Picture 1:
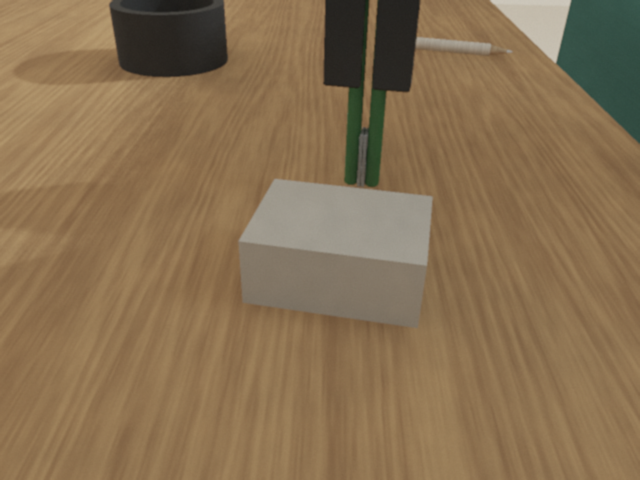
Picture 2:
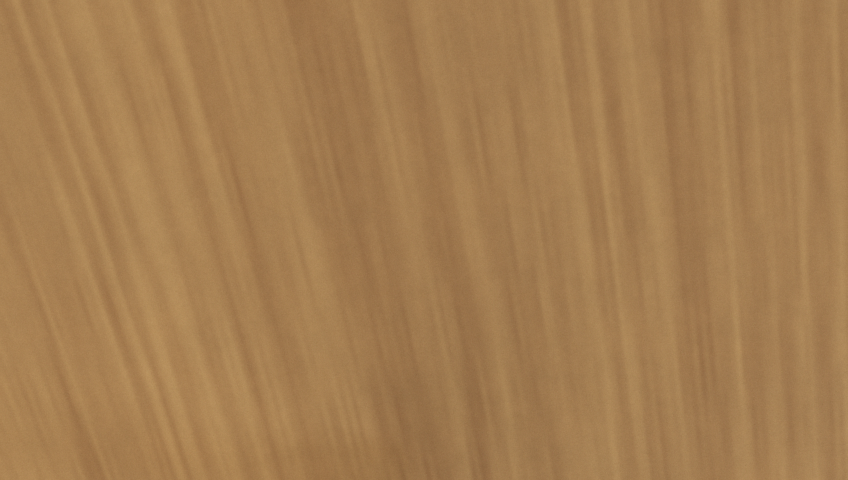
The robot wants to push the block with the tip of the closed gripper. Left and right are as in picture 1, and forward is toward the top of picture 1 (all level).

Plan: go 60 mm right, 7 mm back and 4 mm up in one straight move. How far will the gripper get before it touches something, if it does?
All the way
